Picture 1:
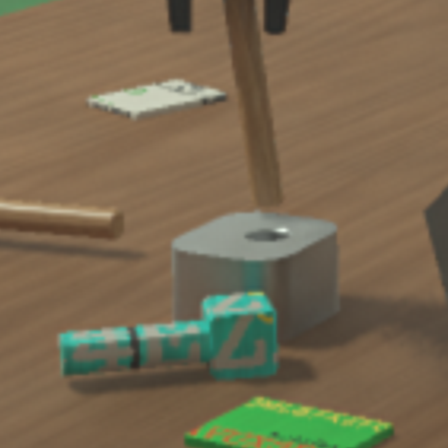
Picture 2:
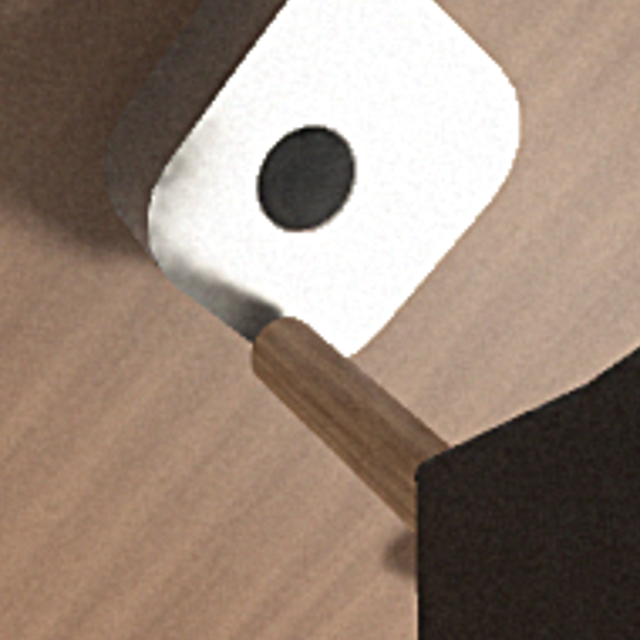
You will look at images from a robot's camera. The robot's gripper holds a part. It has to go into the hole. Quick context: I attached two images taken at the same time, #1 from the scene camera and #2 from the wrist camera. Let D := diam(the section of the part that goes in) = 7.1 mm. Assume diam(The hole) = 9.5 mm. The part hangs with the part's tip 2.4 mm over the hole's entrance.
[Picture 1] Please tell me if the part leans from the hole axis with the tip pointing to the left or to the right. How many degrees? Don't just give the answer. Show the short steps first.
Tip at [268, 204]
30 mm back along its center line: [249, 72]
If it were straight, that would be at [266, 71]
The difference has a component of 16.5 px to the left
At about 4.56 px/mm, that's 16.5 / 4.56 = 3.6 mm
Its rear end leans asin(3.6 / 30) = 7° that way, so its tip points to the right
Answer: Right, 7 degrees
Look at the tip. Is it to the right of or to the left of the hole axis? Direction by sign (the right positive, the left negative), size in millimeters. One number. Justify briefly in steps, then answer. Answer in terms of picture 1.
Tip at [268, 204], hole at [268, 234]
Gap along the axis ≈ 2.4 mm
Pushed straight in, it lands at [268, 214]
Its miss has a component of 1.1 px to the right
Scale that way ≈ 4.59 px/mm
Offset = 1.1 / 4.59 = 0.2 mm
Answer: 0.2
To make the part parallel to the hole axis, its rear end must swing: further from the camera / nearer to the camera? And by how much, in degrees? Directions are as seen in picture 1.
Nearer, 1 degree
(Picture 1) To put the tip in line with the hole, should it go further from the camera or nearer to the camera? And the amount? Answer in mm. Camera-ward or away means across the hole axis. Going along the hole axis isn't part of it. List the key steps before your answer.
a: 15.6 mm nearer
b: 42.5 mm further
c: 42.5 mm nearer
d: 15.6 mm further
Picture 1: tip at [268, 204], hole at [268, 234]
Picture 2: tip at [280, 348], hole at [306, 180]
Let g be the gap along the axis, d the offset away from picture 1's camera, and s the offset to the right in picture 1
s ≈ 0.2 mm
In picture 1 it looks 6.7 mm out along the axis: 0.96 g + 0.28 d = 6.7
In picture 2 it looks 13.4 mm across the axis (down is positive): 0.85 d + 0.52 s = 13.4
Solving: g = 2.4 mm, d = 15.6 mm
Answer: a
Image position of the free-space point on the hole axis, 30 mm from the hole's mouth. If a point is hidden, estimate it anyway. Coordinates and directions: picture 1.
[265, 98]
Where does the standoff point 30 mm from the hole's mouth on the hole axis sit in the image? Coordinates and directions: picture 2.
[437, 289]
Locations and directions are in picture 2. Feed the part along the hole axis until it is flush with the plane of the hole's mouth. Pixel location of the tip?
[273, 339]
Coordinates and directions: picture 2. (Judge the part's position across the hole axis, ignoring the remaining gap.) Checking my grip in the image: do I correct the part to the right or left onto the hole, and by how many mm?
Right, 1.9 mm
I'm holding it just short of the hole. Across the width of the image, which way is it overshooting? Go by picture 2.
To the left.
